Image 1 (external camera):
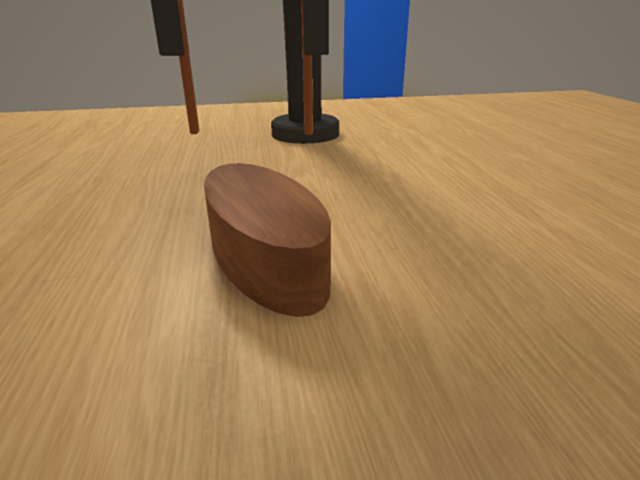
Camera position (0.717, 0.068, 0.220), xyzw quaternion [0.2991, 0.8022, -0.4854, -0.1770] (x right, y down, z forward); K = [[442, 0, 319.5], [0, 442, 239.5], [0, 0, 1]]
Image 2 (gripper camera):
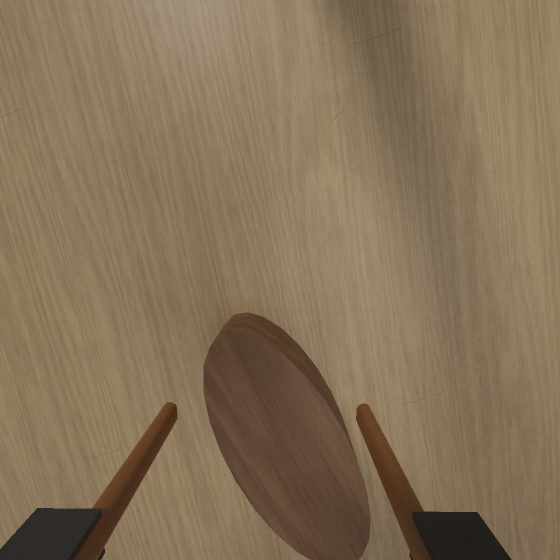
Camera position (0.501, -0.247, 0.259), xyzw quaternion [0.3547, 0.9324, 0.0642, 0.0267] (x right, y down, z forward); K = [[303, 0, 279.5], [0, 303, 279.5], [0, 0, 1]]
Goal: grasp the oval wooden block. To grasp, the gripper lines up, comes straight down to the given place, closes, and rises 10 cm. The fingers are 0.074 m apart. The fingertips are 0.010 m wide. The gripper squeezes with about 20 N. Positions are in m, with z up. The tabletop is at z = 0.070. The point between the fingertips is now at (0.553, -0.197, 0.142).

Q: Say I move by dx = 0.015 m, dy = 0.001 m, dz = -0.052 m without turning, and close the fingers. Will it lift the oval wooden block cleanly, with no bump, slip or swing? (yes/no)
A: no

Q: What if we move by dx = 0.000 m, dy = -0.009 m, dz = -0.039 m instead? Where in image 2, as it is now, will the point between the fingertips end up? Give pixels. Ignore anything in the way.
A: (259, 358)

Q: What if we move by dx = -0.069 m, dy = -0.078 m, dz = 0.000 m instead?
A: (263, 148)

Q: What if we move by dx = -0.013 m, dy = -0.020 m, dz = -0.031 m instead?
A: (262, 333)
